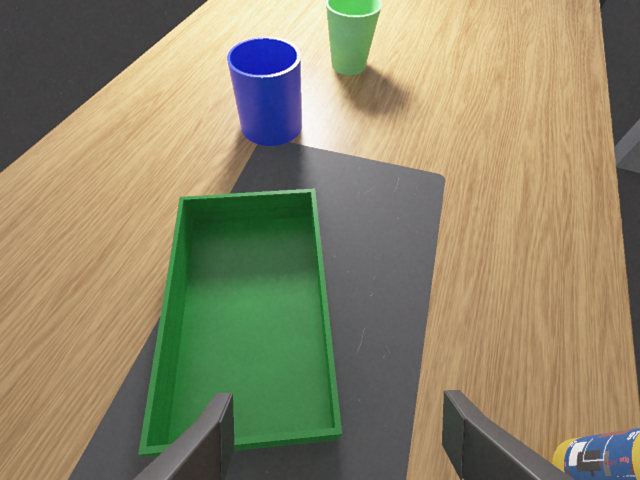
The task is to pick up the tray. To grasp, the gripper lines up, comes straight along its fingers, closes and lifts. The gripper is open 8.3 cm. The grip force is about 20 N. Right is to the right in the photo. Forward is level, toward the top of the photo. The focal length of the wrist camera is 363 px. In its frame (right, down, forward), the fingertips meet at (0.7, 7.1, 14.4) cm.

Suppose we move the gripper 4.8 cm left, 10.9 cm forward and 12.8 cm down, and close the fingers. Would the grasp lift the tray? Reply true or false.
false

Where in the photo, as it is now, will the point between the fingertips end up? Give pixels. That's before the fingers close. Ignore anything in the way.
(270, 299)

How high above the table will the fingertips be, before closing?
1.9 cm

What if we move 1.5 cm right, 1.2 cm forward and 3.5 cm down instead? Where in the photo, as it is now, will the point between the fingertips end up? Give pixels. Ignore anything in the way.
(365, 402)

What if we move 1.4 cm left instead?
(302, 419)
